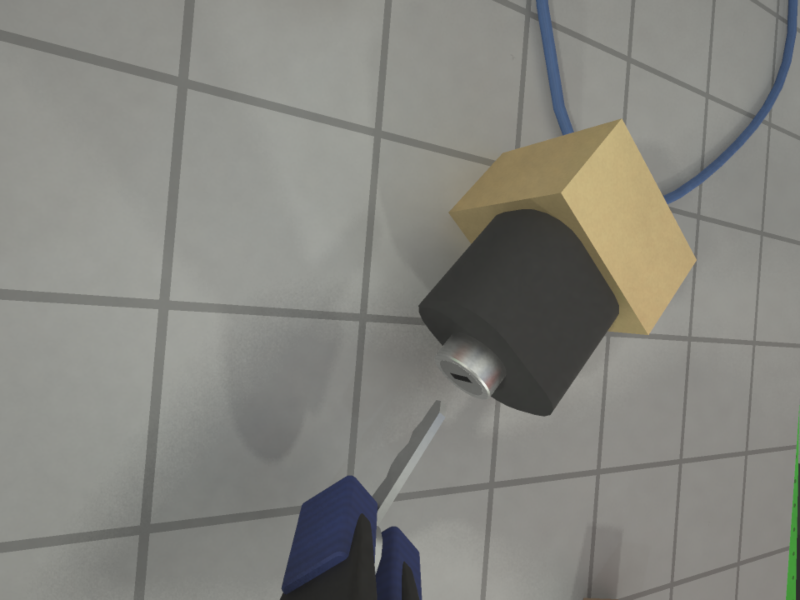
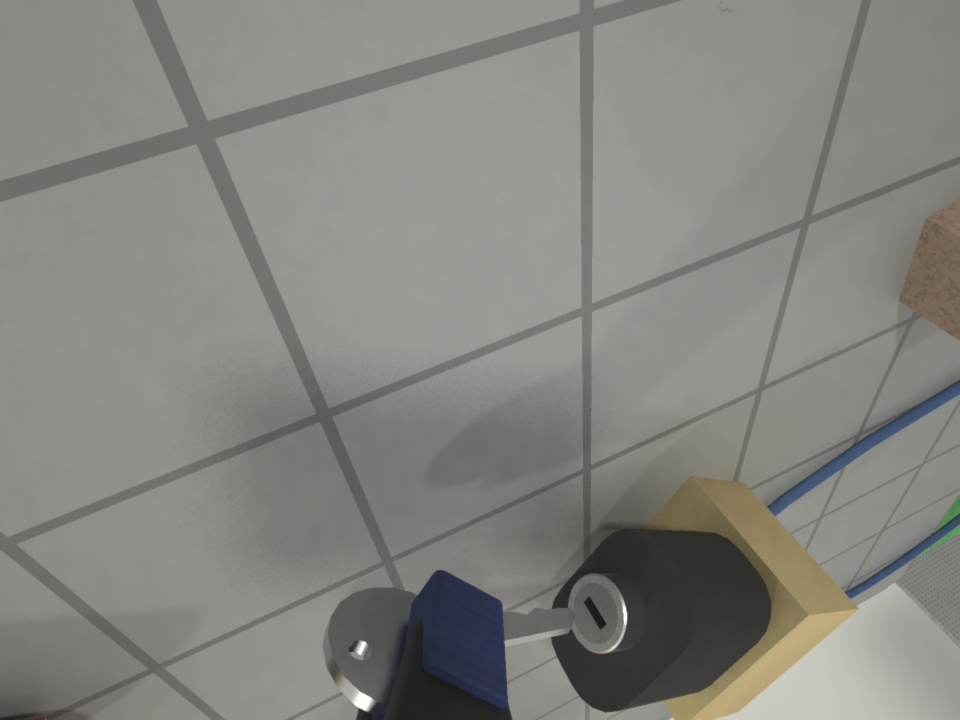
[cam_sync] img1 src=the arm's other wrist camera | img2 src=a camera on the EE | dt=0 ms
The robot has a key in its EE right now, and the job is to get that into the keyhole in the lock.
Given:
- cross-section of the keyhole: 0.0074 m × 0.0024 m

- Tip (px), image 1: [441, 402]
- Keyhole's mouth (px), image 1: [460, 377]
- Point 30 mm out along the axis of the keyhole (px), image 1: [386, 473]
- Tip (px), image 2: [570, 614]
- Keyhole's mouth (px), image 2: [594, 612]
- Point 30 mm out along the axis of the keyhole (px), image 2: [498, 621]
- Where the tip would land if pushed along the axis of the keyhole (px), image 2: [594, 612]
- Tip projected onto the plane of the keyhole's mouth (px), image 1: [460, 377]
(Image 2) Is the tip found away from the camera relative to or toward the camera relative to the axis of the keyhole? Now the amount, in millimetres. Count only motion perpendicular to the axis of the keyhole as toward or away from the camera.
0.0 mm
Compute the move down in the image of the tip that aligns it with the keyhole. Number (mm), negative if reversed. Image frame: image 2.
0.0
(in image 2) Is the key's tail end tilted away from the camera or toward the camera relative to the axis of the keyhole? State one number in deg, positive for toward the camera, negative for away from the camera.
-4
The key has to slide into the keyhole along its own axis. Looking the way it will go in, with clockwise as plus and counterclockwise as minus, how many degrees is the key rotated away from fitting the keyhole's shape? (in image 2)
-6°
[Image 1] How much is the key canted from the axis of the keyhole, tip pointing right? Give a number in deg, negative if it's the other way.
-5
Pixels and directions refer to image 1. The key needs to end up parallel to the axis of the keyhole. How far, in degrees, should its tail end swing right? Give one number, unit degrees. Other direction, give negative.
-5
